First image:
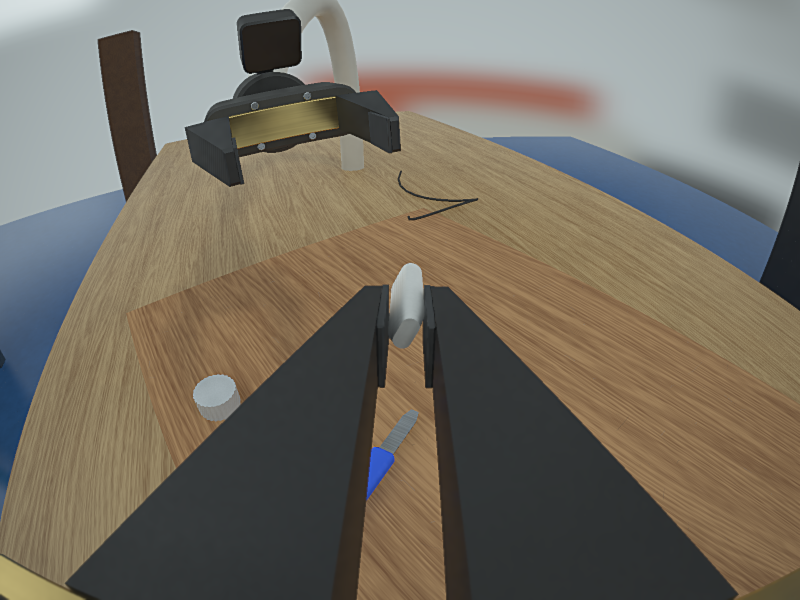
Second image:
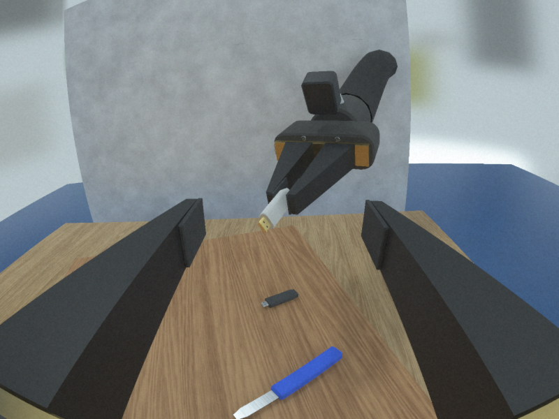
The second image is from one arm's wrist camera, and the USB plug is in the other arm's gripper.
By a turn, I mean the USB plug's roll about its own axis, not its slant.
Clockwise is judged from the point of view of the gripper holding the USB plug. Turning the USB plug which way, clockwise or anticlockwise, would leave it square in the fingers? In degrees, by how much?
27° anticlockwise
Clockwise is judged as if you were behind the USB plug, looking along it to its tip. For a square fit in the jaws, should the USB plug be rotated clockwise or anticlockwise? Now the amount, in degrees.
27° anticlockwise
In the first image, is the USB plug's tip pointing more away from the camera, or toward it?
away
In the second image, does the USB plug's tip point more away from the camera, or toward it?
toward
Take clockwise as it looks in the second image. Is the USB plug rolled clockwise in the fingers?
no
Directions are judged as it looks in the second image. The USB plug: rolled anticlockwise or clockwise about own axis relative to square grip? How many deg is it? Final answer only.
27° anticlockwise
